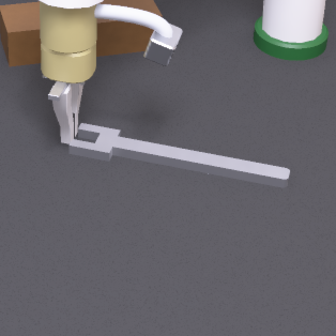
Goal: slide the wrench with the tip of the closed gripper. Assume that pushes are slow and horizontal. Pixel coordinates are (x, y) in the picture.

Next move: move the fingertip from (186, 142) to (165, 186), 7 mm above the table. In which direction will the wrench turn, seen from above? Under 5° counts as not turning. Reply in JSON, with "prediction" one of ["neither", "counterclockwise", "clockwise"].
{"prediction": "clockwise"}
